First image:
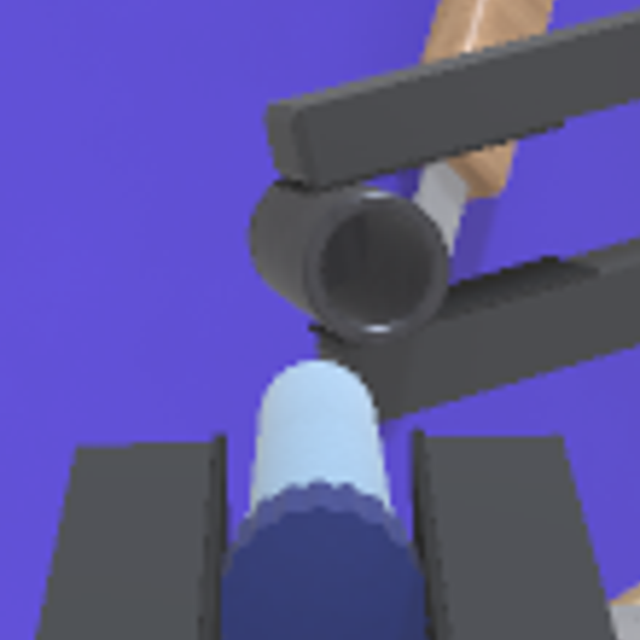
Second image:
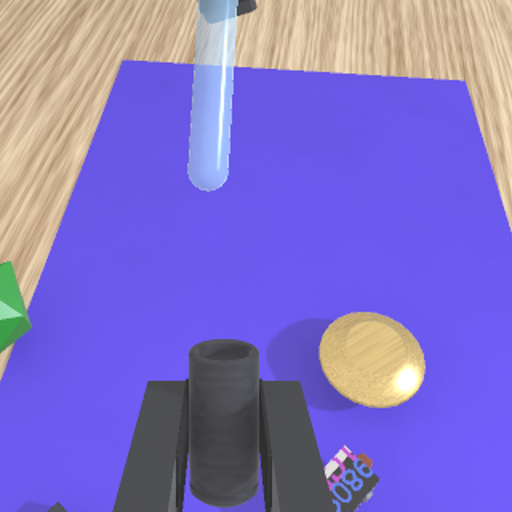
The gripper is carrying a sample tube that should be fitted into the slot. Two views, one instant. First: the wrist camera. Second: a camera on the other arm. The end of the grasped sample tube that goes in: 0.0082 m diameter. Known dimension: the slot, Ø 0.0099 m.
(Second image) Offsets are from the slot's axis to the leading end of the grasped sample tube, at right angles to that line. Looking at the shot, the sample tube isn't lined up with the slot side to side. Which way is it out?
Left

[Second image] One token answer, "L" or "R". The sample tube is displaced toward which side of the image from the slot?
L

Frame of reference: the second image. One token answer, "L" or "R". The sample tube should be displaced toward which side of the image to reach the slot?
R

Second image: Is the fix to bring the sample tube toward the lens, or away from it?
Toward the lens, 12.8 mm.

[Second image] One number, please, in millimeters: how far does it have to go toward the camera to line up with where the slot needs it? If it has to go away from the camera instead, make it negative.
+12.8 mm

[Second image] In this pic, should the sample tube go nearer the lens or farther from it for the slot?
Nearer

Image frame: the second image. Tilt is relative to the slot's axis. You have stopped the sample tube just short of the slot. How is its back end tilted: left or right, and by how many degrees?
Right, 3°

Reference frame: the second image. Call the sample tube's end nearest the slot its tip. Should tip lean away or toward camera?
away
